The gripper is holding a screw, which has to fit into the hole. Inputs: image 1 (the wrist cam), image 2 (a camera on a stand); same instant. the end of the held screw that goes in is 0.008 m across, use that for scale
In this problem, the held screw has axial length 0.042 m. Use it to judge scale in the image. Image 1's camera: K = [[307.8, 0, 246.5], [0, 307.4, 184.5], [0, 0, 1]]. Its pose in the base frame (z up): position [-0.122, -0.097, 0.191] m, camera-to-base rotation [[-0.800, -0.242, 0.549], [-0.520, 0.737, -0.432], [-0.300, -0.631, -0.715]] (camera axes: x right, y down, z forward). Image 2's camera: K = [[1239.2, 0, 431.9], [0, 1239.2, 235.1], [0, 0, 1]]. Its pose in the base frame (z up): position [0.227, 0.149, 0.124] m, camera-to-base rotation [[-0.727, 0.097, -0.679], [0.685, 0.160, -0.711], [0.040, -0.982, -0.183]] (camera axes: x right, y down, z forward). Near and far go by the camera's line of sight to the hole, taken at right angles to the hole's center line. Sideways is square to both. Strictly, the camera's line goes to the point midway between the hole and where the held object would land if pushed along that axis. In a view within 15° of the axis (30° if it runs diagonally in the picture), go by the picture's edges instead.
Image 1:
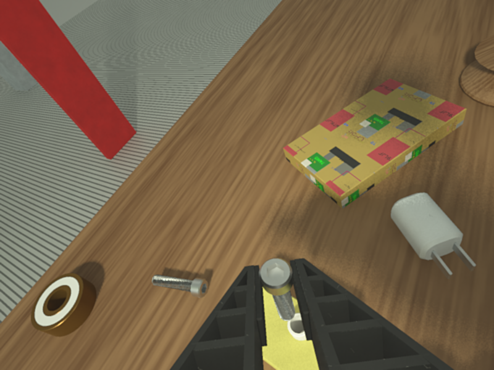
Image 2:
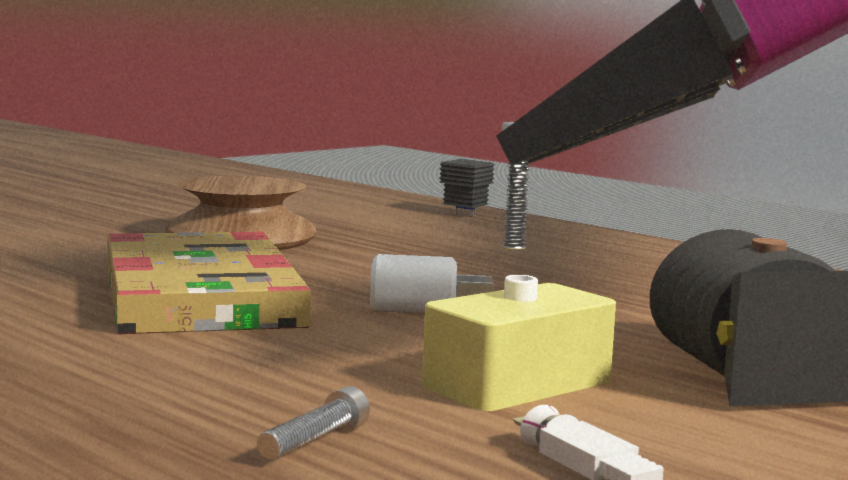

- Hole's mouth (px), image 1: (298, 324)
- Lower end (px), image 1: (286, 312)
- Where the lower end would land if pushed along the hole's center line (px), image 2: (512, 279)
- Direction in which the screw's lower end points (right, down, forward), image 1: [0.20, 0.66, 0.72]
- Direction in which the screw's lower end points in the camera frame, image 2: [-0.05, 1.00, 0.08]
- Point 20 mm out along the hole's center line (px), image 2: (524, 219)
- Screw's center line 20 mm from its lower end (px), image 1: (281, 295)
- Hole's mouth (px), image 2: (521, 278)
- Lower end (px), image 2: (514, 248)
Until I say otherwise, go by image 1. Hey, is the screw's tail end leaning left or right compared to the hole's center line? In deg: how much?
6° right
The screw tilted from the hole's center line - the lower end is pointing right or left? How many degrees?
6° left
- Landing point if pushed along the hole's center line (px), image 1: (291, 319)
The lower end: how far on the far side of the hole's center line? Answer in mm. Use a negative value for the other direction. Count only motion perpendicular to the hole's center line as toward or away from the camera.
+3.6
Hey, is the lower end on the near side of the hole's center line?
No
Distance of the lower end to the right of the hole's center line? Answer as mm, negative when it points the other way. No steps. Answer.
-1.8
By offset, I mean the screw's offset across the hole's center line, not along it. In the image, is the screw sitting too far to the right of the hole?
No
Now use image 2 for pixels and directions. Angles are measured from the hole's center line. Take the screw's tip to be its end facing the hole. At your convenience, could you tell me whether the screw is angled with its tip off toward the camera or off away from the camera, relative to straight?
Toward
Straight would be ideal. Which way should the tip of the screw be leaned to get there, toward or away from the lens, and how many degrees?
Away from the lens, 6°
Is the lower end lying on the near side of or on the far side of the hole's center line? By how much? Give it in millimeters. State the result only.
2.8 mm to the near side
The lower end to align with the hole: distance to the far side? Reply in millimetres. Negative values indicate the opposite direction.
+2.8
